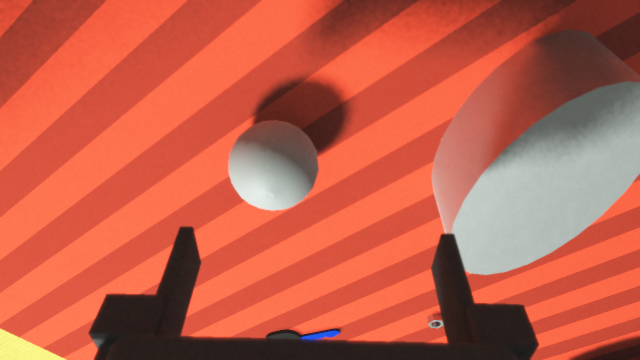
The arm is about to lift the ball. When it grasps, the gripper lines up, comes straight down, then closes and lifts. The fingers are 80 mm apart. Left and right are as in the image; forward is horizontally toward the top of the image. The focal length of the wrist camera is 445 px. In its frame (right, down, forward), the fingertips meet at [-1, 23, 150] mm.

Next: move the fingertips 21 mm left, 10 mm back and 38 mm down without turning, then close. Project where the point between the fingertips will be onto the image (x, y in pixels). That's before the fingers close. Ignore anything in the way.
[268, 194]

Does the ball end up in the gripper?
No

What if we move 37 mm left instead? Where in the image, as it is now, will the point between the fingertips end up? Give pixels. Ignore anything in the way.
[206, 246]

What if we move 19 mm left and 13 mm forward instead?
[255, 220]

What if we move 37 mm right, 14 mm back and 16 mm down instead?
[413, 241]
